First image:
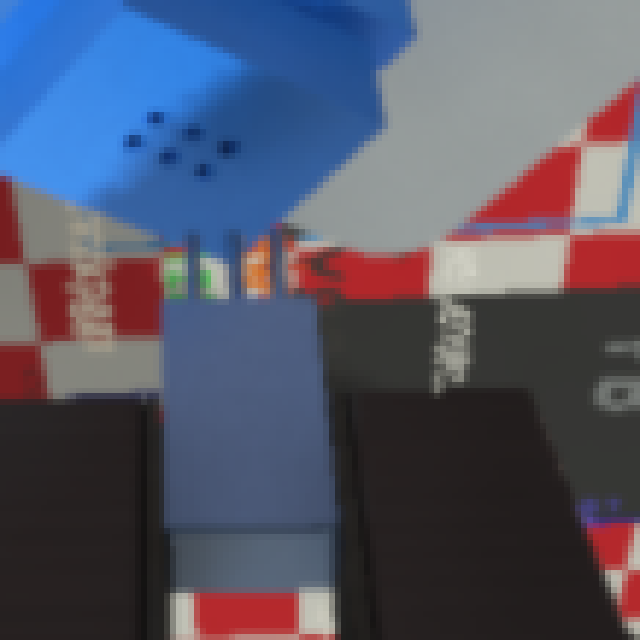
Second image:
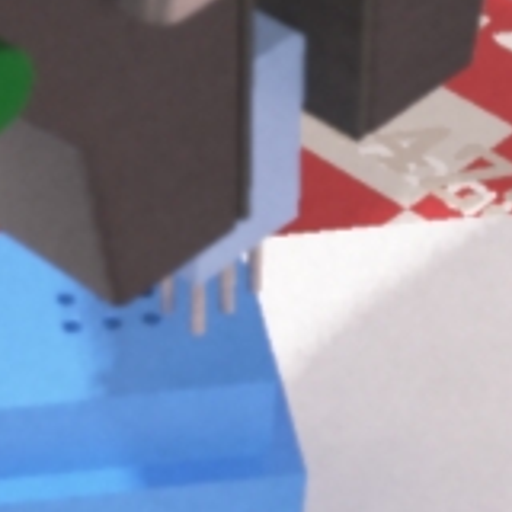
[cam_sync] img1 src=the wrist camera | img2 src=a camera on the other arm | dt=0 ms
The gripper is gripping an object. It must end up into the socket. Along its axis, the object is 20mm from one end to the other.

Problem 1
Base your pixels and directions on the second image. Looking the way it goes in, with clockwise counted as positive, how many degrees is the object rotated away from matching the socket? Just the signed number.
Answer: -36
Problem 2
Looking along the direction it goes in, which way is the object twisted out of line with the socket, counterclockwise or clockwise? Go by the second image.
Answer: It's twisted 36° counterclockwise out of line.
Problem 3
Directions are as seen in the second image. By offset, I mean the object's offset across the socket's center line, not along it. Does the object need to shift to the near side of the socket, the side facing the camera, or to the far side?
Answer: far
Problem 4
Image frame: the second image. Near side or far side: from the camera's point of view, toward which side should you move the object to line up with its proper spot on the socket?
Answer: Far side
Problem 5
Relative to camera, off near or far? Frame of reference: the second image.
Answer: Near
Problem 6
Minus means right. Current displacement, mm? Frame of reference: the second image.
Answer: -6.4 mm
